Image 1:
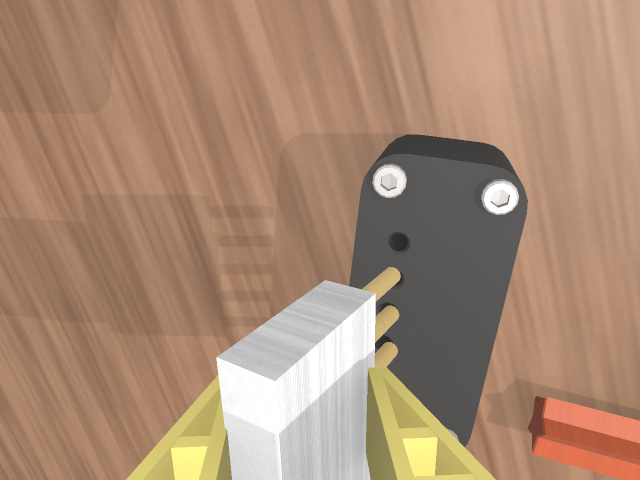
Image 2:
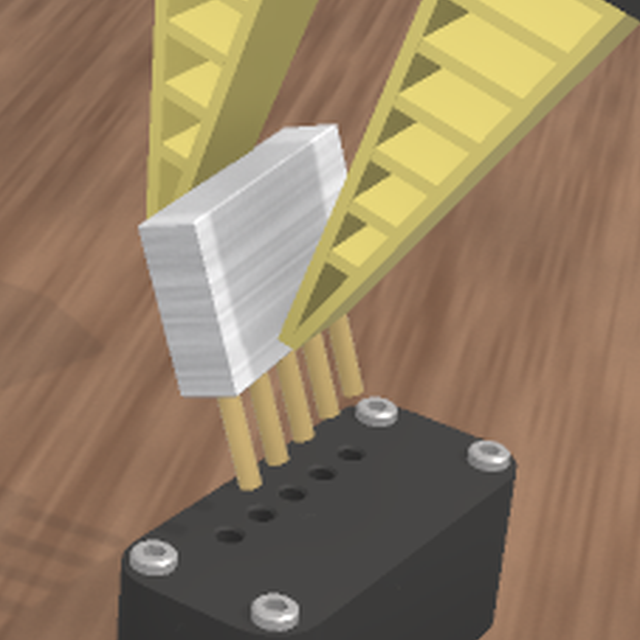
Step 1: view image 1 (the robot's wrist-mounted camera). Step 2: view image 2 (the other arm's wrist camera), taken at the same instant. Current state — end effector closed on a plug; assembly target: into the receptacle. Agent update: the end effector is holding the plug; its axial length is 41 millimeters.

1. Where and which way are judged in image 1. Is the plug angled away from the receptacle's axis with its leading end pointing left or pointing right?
Right
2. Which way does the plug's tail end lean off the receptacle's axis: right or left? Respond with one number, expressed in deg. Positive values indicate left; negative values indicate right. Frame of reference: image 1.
+18
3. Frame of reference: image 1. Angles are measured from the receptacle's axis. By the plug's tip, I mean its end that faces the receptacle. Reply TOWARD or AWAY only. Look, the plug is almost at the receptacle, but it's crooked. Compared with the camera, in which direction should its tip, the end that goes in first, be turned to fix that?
AWAY
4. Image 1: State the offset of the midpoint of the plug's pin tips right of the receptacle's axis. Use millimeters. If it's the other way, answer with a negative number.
+2.4
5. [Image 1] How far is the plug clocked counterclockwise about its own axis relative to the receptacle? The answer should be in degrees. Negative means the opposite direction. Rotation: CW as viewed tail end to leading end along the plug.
+6
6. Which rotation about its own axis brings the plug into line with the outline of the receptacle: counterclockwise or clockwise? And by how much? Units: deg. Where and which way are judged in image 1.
6° clockwise
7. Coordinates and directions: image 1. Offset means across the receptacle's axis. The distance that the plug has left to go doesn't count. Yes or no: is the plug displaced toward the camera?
No
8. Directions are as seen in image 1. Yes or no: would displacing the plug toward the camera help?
Yes
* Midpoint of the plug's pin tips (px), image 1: [390, 349]
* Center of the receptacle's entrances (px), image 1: [387, 312]
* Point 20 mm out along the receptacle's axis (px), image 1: [373, 363]
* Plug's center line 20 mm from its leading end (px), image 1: [337, 408]
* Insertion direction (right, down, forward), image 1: [0.25, -0.33, 0.91]
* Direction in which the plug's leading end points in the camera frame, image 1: [0.54, -0.32, 0.78]
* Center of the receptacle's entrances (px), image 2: [291, 492]
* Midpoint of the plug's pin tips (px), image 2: [303, 437]
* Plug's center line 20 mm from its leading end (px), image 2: [273, 310]
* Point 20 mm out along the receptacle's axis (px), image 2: [303, 373]
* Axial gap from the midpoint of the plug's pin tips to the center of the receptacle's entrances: 11.1 mm
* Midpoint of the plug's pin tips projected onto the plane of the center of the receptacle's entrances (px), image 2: [297, 502]
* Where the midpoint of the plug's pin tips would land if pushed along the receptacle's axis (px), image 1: [396, 322]
